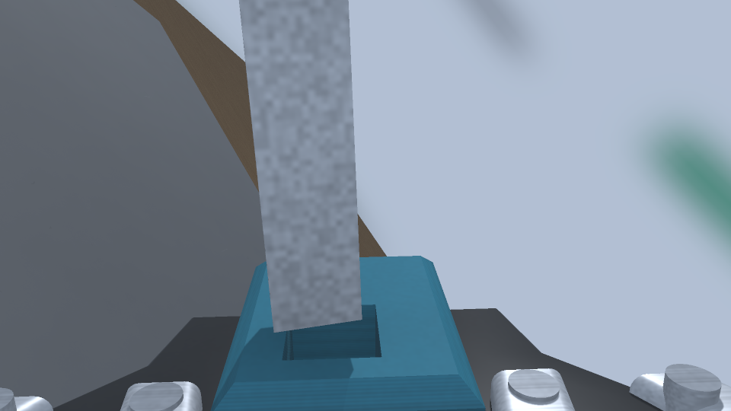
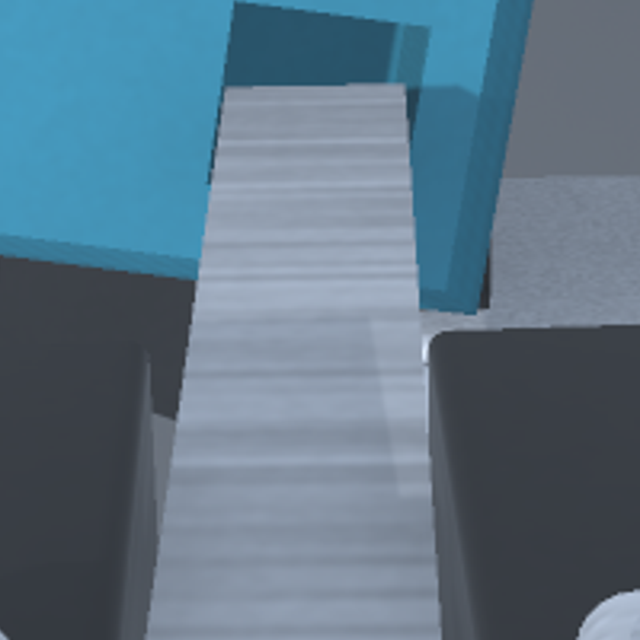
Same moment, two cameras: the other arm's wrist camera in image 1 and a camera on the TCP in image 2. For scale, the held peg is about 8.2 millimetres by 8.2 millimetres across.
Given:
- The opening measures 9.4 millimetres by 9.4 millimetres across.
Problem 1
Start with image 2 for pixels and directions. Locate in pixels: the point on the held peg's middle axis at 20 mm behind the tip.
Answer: [310, 382]
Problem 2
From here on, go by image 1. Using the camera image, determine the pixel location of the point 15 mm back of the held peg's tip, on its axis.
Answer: [302, 158]
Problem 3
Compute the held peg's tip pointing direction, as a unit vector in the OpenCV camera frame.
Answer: [0.04, 0.95, 0.32]
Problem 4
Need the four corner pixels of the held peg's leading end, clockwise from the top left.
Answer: [269, 291], [346, 281], [362, 319], [273, 332]
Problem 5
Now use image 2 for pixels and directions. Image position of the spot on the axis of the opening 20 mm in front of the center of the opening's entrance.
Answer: [332, 290]
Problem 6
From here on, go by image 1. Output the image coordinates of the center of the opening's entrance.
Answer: [332, 330]
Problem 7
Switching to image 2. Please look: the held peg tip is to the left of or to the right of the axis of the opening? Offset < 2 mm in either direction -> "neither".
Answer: neither
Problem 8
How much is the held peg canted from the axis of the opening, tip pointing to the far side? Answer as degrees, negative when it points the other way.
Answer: -1
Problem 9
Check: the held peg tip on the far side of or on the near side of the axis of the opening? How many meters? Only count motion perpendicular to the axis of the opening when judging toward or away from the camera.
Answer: Far side, 0.0018 m
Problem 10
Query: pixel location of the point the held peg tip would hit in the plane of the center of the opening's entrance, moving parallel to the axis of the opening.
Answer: [315, 143]
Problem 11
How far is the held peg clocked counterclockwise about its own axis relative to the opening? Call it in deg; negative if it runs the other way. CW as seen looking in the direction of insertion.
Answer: 10
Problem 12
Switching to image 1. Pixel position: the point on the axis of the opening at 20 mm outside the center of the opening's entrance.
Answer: [326, 138]
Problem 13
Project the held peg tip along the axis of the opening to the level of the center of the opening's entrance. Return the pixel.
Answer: [314, 331]
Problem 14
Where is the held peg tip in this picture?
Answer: [313, 304]
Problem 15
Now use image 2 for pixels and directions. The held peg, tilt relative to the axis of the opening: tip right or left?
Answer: Right
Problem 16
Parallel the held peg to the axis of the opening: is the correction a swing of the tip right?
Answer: No
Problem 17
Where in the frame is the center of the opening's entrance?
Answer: [318, 106]
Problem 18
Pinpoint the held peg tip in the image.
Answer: [317, 168]
